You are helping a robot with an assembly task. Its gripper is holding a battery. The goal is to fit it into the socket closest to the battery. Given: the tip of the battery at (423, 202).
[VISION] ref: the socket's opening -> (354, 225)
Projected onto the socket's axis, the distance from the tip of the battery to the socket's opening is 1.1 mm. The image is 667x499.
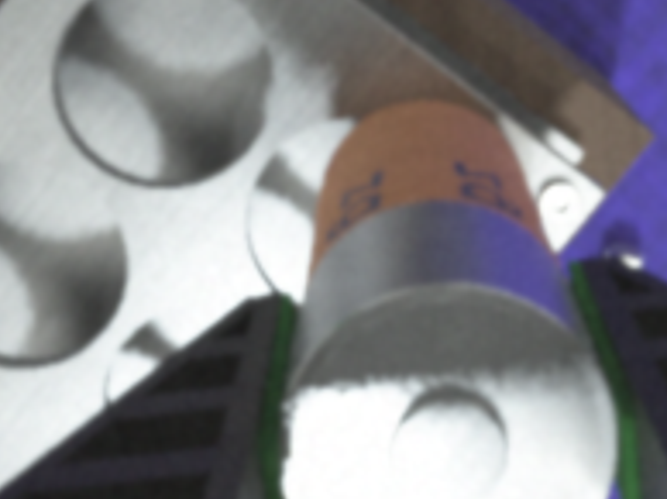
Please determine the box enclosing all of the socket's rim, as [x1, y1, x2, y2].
[245, 119, 462, 328]
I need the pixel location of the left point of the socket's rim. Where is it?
(245, 227)
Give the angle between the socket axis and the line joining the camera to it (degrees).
23
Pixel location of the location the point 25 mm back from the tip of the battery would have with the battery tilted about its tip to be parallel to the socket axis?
(431, 275)
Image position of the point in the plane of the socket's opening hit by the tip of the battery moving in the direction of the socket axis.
(423, 199)
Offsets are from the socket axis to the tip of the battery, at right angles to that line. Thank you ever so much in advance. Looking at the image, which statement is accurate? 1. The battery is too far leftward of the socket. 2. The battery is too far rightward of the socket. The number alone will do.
2
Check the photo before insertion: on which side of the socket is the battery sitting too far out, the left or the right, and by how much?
The right, 11 mm
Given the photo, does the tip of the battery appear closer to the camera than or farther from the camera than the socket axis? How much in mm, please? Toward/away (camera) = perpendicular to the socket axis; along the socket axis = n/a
4 mm closer
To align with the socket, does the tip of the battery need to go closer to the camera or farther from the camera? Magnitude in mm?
4 mm farther
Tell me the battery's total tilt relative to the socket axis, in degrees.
0
